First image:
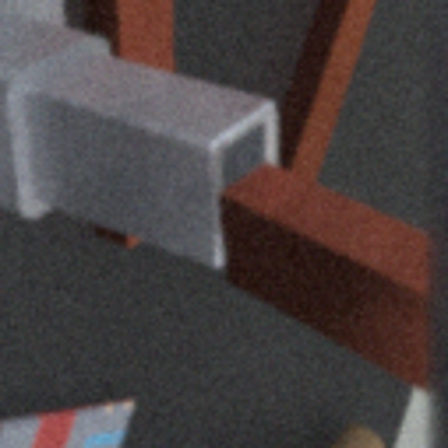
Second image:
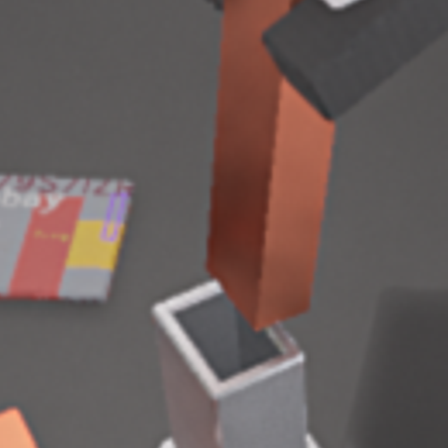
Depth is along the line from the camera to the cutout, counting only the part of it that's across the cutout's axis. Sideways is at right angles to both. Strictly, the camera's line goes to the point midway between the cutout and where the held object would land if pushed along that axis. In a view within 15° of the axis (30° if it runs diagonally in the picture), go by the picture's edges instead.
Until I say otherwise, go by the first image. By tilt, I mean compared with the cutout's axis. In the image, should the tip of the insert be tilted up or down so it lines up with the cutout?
down
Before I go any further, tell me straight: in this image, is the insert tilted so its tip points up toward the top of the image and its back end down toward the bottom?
Yes
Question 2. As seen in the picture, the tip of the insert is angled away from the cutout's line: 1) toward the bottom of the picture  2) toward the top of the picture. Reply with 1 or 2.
2
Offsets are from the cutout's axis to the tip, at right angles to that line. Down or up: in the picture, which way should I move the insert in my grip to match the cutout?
up
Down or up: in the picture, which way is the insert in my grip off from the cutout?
down
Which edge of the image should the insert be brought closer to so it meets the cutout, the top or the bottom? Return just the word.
top
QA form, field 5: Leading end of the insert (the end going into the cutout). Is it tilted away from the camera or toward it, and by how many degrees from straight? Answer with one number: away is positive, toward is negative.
6°
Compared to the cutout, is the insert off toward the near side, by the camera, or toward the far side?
Toward the near side, 2.8 mm.
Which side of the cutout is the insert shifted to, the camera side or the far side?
The camera side, 2.8 mm.
